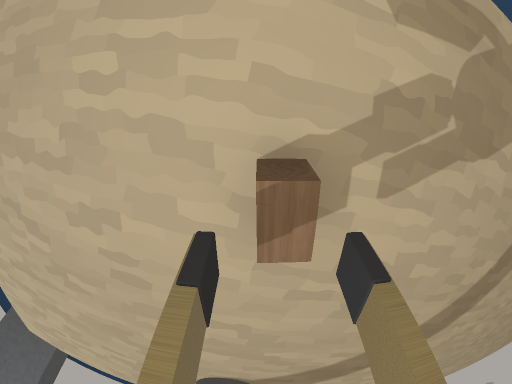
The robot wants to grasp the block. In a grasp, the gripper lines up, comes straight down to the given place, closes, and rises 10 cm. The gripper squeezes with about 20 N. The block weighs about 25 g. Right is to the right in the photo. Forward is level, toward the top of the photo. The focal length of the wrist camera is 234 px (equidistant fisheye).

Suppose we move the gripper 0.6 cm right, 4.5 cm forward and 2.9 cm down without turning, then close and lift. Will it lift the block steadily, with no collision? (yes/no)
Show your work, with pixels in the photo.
Open fingertips: (234, 136) and (347, 140)
Their height above the table: 1.7 cm
Way in: clear.
Between the pads: nothing. They close 0.4 cm to the side of it.
Answer: no
